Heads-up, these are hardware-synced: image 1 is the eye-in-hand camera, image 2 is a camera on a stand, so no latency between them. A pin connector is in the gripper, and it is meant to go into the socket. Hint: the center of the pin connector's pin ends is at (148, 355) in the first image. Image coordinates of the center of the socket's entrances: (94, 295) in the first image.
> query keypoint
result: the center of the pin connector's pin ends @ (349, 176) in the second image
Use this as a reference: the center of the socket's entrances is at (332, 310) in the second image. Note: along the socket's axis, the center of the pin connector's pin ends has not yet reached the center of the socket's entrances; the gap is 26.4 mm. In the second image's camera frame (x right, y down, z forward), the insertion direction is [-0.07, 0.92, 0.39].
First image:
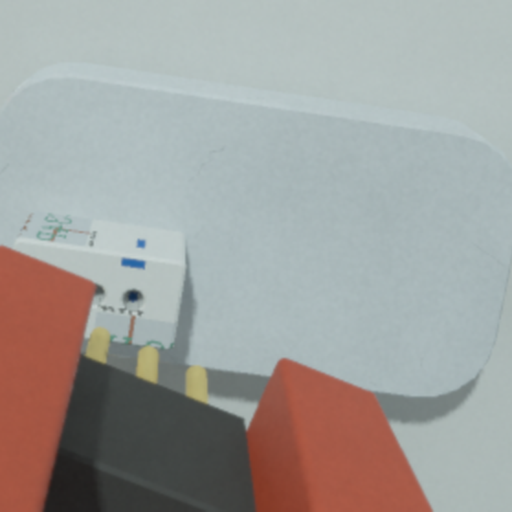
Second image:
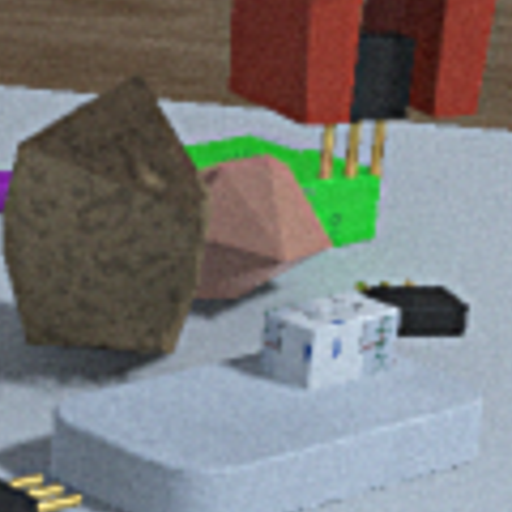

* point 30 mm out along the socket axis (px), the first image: (62, 432)
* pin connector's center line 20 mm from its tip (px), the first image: (137, 489)
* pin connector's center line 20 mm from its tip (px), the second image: (362, 58)
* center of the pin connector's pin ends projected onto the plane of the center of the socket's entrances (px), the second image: (333, 327)
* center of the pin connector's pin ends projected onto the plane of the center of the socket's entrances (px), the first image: (156, 253)
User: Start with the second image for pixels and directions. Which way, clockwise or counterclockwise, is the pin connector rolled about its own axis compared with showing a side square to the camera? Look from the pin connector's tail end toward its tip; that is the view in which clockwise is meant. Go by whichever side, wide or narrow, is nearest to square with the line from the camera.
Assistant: counterclockwise
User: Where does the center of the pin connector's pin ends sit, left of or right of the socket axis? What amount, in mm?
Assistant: right, 0.5 mm
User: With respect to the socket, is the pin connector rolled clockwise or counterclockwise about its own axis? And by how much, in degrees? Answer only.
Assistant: clockwise, 14°
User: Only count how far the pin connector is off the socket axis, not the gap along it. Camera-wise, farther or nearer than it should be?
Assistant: Nearer
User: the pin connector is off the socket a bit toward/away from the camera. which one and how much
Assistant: toward, 9.8 mm
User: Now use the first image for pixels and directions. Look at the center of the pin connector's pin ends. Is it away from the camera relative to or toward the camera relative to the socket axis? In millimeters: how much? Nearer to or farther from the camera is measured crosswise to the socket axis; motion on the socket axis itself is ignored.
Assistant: toward, 6.9 mm
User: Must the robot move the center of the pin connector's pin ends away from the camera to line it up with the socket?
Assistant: yes
